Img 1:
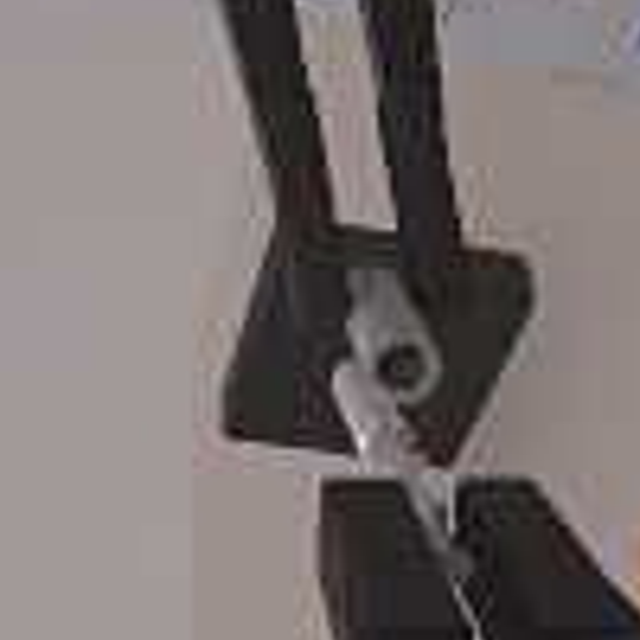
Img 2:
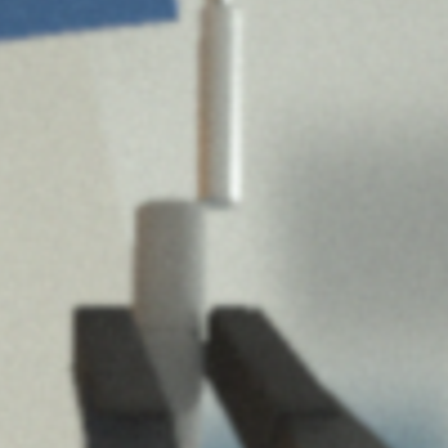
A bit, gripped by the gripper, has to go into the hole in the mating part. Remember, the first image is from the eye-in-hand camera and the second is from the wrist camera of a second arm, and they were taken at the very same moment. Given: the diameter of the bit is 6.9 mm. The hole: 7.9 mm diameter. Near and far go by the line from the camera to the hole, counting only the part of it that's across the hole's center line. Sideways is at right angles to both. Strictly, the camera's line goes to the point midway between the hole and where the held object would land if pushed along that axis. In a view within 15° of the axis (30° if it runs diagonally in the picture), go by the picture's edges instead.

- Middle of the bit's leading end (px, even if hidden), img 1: [354, 380]
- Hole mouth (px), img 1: [403, 369]
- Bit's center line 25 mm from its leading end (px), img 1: [376, 424]
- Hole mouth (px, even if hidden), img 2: [170, 212]
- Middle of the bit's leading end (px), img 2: [217, 205]
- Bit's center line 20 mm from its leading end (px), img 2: [218, 89]
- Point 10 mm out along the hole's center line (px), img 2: [171, 154]
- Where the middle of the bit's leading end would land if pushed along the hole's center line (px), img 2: [217, 217]
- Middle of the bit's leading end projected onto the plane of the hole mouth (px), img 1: [352, 375]
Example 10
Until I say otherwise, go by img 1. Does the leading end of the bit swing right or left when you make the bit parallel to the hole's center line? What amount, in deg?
2° right
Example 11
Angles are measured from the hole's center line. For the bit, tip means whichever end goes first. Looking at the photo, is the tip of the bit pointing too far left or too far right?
It's pointing too far left.
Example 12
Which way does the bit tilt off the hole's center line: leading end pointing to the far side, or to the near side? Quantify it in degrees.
7° to the far side
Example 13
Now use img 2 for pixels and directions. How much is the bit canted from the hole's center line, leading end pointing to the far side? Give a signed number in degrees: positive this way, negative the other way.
+7
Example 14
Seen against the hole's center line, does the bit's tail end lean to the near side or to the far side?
Near side
